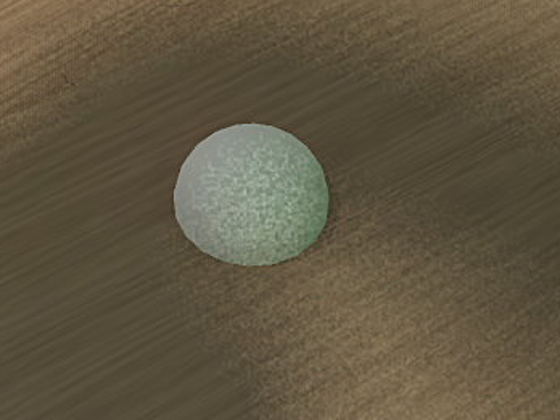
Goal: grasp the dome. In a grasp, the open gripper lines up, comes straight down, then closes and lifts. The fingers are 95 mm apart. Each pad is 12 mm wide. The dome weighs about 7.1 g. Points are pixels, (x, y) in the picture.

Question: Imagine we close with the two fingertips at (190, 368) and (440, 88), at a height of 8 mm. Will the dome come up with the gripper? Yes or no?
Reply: No
